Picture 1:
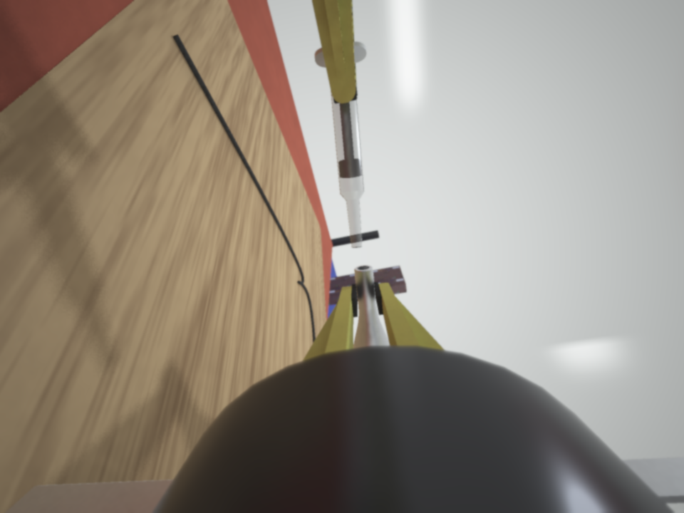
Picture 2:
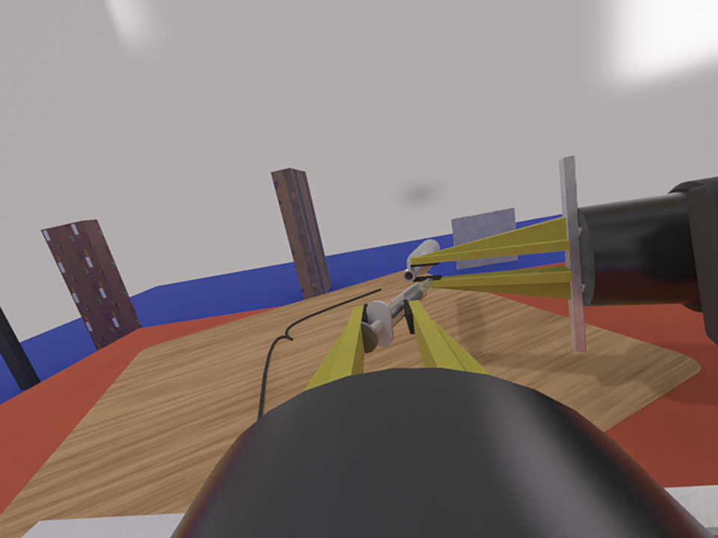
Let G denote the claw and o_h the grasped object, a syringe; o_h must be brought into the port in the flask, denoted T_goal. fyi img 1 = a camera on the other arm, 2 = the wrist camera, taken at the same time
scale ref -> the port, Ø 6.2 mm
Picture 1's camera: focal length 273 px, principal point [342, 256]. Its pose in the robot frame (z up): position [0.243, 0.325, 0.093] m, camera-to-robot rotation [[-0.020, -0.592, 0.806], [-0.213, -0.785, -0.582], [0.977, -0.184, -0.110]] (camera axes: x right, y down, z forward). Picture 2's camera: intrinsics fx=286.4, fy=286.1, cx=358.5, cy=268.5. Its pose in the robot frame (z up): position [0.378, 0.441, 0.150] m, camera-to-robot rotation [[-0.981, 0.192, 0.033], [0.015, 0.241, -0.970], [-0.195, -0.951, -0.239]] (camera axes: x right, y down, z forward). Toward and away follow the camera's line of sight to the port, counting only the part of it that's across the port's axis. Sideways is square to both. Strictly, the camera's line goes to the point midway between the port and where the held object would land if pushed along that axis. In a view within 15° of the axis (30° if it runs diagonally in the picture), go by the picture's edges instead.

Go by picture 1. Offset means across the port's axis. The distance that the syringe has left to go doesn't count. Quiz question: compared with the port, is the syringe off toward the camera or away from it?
Toward it
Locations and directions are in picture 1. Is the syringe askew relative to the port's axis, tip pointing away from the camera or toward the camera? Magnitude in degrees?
10° toward
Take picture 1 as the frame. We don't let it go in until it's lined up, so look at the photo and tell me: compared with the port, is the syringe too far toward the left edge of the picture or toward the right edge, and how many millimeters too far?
Toward the left edge, 1.9 mm
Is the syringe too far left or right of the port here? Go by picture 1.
left
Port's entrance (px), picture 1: [363, 267]
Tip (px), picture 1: [356, 247]
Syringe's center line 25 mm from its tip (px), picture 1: [351, 188]
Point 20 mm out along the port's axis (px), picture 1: [359, 229]
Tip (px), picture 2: [429, 281]
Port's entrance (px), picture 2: [408, 276]
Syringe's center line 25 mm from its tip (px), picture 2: [417, 291]
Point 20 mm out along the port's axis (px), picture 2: [403, 283]
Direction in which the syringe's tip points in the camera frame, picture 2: [0.49, -0.20, 0.85]
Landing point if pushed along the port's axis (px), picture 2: [432, 276]
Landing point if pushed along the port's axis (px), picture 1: [360, 280]
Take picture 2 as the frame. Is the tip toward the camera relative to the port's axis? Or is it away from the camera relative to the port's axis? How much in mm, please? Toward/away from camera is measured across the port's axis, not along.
9.0 mm toward
